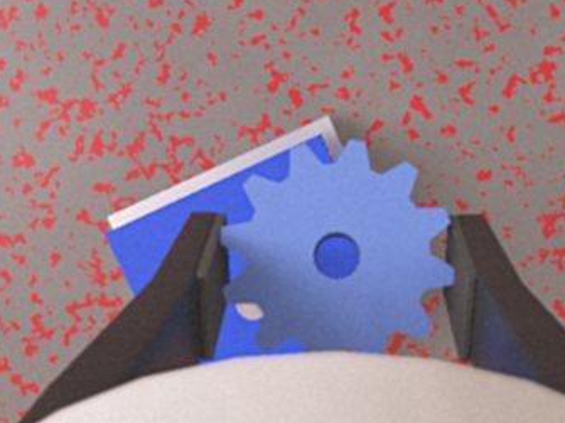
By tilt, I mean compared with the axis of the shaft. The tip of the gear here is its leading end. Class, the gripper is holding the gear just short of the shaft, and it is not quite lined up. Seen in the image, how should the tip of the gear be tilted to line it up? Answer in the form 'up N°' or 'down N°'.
up 12°
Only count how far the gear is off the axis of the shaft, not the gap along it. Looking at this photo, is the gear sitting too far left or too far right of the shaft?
It's sitting too far right.
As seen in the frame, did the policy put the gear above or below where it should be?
Above
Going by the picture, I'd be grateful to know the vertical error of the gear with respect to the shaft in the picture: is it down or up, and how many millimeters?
Up, 11.5 mm
